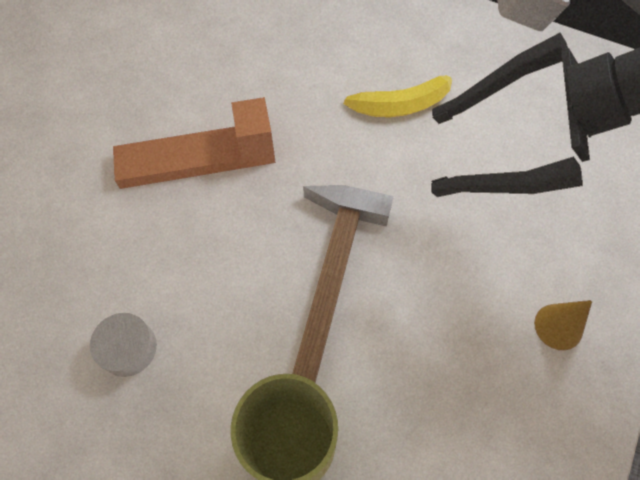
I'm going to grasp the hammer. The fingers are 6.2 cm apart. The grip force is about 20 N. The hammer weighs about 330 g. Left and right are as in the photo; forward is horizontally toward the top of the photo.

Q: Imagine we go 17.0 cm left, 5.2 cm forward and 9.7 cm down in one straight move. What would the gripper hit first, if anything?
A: The stepped block
